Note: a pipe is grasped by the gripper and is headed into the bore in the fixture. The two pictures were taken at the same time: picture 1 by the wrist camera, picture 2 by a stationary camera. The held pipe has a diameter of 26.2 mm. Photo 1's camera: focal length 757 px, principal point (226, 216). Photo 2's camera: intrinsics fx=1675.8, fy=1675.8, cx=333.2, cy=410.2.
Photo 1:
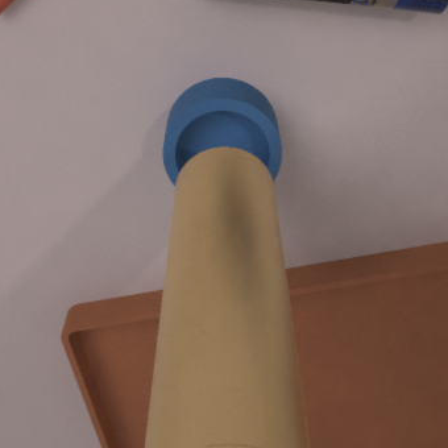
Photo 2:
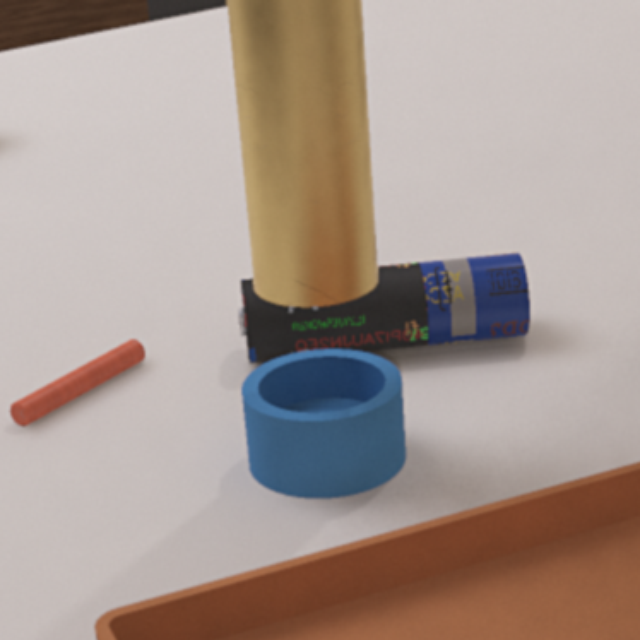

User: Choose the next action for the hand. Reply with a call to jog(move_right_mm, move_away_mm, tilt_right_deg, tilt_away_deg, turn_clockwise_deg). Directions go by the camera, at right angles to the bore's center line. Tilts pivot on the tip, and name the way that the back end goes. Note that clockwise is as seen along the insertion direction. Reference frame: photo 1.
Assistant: jog(-0.5, -0.1, 0, 0, 0)
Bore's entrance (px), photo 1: (222, 155)
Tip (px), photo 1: (224, 192)
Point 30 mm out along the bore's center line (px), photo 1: (222, 202)
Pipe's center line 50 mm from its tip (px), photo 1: (225, 301)
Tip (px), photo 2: (316, 281)
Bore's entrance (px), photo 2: (321, 383)
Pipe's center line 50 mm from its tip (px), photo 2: (298, 46)
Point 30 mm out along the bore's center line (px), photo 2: (311, 254)
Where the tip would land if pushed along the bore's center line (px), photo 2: (323, 383)
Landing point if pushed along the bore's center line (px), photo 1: (224, 155)
